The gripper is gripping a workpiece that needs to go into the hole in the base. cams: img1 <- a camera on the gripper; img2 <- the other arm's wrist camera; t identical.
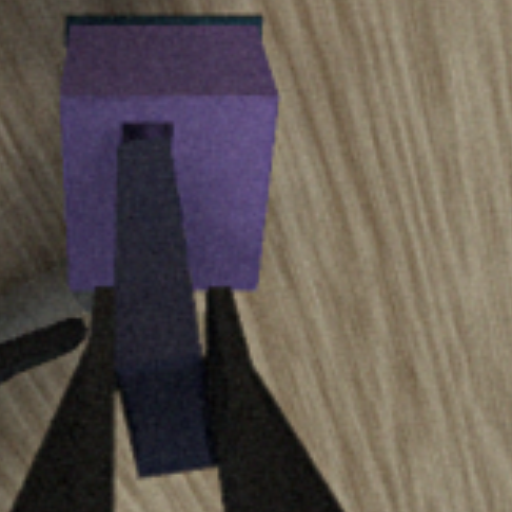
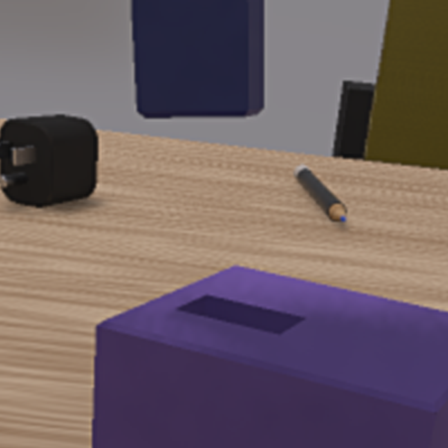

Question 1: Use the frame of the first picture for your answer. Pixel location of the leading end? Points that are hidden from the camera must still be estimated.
x=150, y=179
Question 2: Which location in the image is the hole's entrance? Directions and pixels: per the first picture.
x=146, y=159
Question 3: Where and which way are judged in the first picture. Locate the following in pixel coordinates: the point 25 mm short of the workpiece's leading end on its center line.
x=154, y=232
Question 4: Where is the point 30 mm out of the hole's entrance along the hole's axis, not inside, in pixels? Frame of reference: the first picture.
x=148, y=230
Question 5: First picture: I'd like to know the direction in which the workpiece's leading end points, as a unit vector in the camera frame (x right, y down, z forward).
[0.00, -0.51, 0.86]
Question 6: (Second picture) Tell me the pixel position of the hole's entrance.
x=241, y=313
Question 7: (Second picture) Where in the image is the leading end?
x=201, y=116
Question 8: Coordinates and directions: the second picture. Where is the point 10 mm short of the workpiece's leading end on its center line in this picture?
x=199, y=39
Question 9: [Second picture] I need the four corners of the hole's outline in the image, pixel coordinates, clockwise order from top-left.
x=173, y=309, x=206, y=294, x=307, y=317, x=279, y=334
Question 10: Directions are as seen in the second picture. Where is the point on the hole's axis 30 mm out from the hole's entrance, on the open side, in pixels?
x=264, y=105
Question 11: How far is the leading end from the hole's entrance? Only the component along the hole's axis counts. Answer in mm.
27.2 mm
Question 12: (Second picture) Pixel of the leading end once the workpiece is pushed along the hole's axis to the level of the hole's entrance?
x=186, y=300
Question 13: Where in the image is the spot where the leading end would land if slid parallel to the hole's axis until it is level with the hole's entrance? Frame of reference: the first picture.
x=148, y=118
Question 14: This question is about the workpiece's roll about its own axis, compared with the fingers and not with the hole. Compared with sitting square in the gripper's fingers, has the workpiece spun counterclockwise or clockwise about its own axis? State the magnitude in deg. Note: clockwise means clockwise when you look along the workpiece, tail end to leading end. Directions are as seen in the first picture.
11° counterclockwise
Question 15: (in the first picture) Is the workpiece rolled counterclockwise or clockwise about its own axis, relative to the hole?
Counterclockwise
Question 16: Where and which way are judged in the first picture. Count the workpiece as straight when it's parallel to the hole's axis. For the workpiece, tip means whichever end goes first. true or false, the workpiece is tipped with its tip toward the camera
false
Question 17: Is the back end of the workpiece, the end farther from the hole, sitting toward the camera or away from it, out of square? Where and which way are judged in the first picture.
Toward the camera
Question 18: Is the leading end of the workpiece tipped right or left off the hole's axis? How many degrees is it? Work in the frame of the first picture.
1° left
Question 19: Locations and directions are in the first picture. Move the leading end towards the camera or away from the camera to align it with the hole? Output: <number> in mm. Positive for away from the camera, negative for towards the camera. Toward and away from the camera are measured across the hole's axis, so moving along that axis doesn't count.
+9.7
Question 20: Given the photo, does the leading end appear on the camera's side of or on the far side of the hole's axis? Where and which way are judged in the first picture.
Camera's side
